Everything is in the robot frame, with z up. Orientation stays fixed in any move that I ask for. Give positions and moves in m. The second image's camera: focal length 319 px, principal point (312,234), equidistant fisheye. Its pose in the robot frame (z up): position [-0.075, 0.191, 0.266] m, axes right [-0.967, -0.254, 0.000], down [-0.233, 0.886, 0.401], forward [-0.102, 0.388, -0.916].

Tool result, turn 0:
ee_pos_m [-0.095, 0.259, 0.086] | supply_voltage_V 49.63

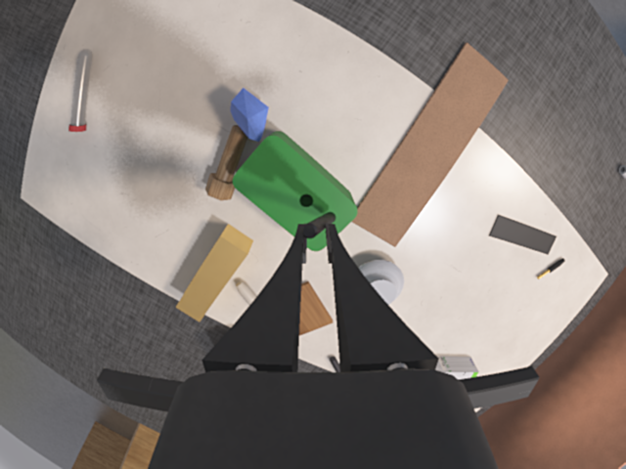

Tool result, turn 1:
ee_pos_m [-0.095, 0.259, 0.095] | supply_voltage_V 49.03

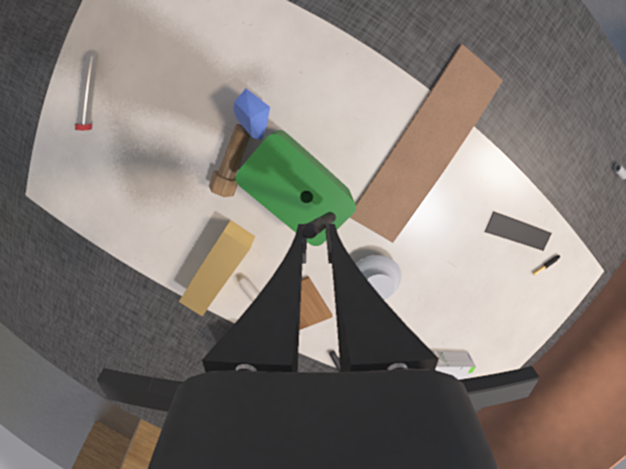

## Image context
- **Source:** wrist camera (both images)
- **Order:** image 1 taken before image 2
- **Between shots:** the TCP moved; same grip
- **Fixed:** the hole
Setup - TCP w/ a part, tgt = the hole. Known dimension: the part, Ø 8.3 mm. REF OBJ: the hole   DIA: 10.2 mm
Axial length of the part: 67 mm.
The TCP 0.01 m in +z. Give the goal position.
[-0.095, 0.259, 0.105]
